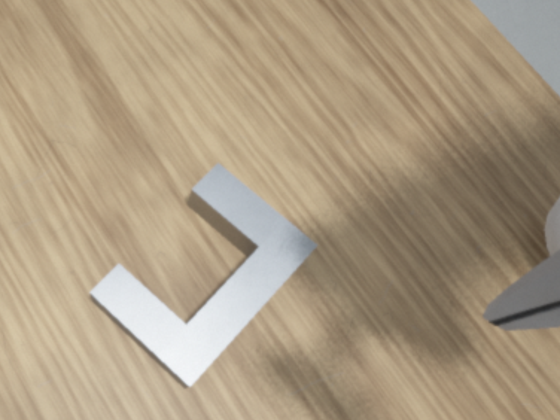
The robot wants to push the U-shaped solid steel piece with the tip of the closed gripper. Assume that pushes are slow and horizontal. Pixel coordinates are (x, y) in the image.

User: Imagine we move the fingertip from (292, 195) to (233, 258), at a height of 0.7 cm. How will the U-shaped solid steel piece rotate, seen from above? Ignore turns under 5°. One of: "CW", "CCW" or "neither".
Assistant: neither
